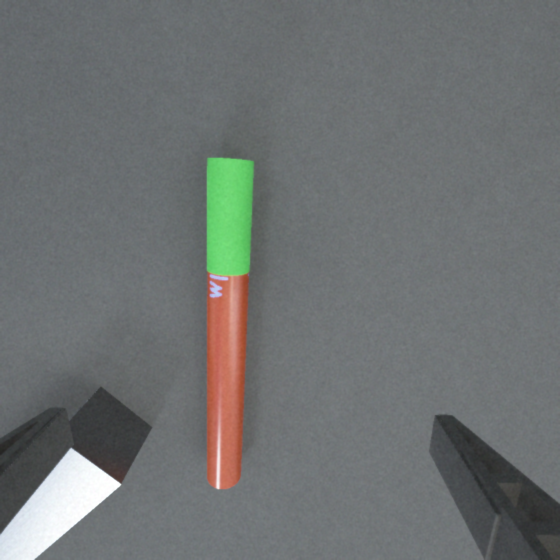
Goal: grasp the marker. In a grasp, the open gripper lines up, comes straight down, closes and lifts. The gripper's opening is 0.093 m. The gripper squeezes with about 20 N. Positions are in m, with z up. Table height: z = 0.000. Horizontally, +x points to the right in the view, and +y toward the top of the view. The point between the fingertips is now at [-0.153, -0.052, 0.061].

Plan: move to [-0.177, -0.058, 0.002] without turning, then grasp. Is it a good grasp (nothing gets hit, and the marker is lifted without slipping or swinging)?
Yes

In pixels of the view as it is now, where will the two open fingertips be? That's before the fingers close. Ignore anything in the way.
[104, 341] and [318, 344]
